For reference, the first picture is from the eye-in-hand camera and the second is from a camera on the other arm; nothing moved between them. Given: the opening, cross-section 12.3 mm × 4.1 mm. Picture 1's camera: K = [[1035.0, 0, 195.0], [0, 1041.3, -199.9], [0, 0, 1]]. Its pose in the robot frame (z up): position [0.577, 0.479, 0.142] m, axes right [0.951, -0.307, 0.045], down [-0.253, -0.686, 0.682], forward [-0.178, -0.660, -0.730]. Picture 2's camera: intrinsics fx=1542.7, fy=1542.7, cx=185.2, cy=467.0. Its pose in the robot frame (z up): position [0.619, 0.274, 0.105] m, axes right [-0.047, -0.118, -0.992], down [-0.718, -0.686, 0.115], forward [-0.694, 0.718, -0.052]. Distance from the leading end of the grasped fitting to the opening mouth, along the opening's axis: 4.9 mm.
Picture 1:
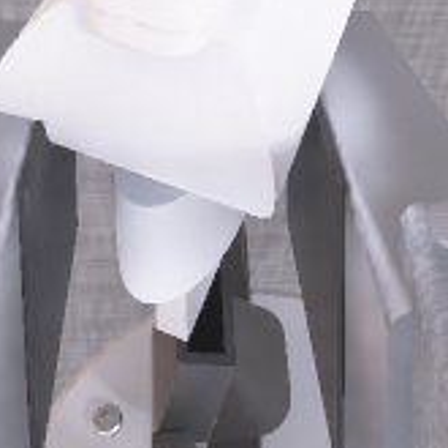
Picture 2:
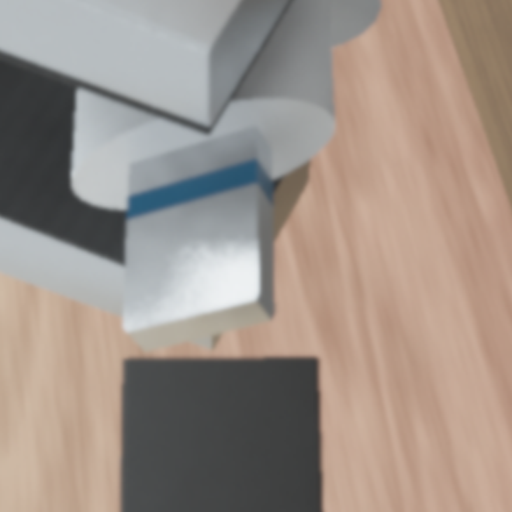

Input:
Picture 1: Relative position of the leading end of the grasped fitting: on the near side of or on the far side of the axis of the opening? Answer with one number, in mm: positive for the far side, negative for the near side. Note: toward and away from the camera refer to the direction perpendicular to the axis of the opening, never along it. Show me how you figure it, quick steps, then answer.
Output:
Picture 1: tip at (193, 288), opening at (204, 298)
Picture 2: tip at (198, 326), opening at (220, 373)
Let g be the gap along the axis, d the offset away from picture 1's camera, and s the offset to the right in picture 1
s ≈ -1.5 mm
In picture 1 it looks 0.5 mm out along the axis: 0.51 g + 0.86 d + 0.01 s = 0.5
In picture 2 it looks 3.7 mm out along the axis: 0.92 g + 0.11 d + 0.36 s = 3.7
Solving: g = 4.9 mm, d = -2.3 mm
Final answer: -2.3

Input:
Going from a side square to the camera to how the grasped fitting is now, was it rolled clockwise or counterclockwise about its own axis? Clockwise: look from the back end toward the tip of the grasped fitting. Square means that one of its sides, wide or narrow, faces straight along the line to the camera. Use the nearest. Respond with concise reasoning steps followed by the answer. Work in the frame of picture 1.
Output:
Across its tip, its midline runs from (179, 282) to (207, 293)
Square to the camera, that would run from (178, 288) to (208, 287)
So it's rolled about 23° clockwise
Final answer: Clockwise

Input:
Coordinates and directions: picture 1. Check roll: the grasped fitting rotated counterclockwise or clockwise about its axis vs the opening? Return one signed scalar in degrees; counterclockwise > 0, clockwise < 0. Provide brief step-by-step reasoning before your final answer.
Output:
Across its tip, its midline runs from (179, 282) to (207, 293)
Matched to the opening, that would run from (178, 288) to (208, 287)
So it's rolled about 24° clockwise
Final answer: -24

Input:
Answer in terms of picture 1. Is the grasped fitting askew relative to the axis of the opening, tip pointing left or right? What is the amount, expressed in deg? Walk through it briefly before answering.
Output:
Tip at (193, 288)
30 mm back along its center line: (190, 108)
If it were straight, that would be at (242, 111)
The difference has a component of 50.7 px left
At about 10.92 px/mm, that's 50.7 / 10.92 = 4.6 mm
Its back end leans asin(4.6 / 30) = 9° that way, so its tip points right
Final answer: Right, 9°

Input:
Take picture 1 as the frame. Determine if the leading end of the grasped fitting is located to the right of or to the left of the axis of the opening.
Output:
Left

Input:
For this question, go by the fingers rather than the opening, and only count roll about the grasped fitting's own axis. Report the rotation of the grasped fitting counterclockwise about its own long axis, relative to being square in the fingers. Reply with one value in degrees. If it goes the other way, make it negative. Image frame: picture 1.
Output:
-24
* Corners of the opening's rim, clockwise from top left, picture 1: (185, 246), (219, 248), (224, 354), (187, 352)
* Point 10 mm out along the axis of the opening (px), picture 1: (219, 247)
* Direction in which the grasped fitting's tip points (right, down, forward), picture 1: [0.01, 0.82, 0.58]
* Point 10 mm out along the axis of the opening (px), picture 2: (219, 255)
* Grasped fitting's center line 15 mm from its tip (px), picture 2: (199, 175)
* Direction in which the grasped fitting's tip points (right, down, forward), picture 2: [-0.01, 0.88, -0.47]
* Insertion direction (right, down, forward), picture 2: [0.00, 0.95, -0.33]
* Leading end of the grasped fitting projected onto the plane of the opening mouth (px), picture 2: (198, 384)
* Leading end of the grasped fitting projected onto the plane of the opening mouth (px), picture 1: (186, 311)
